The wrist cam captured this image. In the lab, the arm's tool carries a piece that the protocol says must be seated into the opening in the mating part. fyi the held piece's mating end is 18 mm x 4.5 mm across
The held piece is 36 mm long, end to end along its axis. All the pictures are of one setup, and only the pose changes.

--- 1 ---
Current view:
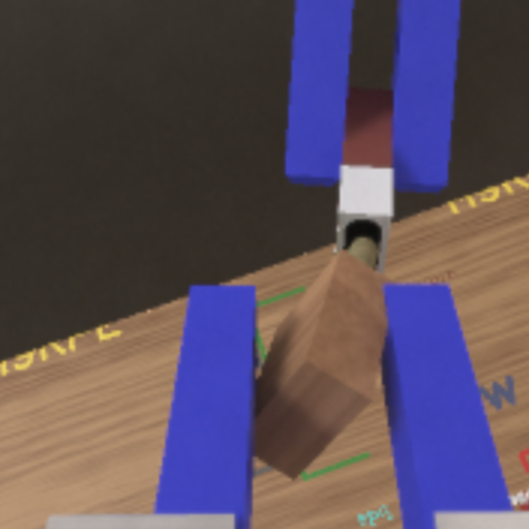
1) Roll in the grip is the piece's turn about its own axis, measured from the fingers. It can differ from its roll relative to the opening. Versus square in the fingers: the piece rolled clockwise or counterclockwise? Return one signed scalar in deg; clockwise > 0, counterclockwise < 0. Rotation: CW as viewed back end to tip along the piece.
30
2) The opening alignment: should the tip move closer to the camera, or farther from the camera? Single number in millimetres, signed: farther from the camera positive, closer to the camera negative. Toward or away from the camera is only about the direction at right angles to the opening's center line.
-0.9
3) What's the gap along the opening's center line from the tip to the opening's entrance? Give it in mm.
3.1 mm

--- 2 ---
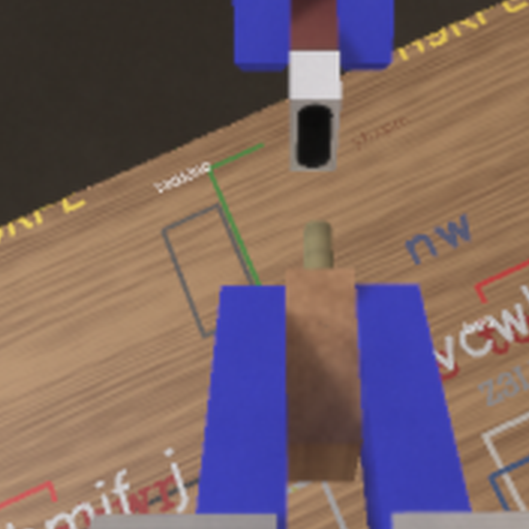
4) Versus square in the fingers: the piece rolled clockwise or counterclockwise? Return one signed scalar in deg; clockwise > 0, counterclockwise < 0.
0
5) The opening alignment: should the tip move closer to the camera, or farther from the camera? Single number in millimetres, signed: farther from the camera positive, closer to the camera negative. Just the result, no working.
0.0
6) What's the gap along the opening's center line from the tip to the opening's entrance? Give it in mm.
22.2 mm
